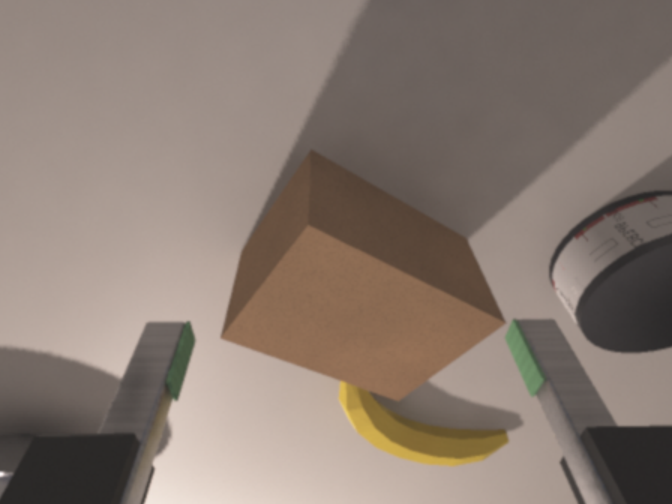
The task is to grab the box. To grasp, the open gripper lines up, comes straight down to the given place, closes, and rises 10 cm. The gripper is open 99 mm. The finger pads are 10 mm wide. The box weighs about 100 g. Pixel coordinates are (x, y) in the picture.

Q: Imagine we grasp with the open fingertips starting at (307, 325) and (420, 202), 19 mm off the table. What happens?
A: It's held firmly, and lifts cleanly.
